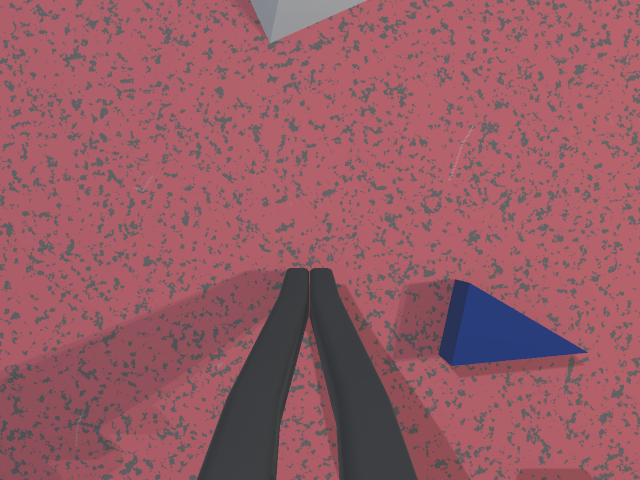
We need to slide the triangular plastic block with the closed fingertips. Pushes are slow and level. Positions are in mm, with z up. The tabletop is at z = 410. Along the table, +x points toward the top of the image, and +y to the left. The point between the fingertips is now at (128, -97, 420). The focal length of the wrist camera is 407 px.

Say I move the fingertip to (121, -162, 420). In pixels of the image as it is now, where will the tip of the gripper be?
(470, 298)

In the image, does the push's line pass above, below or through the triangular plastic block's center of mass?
Above it

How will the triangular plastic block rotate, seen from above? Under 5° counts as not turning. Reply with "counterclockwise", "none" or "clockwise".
clockwise

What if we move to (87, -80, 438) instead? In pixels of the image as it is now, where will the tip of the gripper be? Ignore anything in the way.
(259, 401)

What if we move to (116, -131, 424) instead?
(395, 313)

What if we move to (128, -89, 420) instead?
(288, 281)
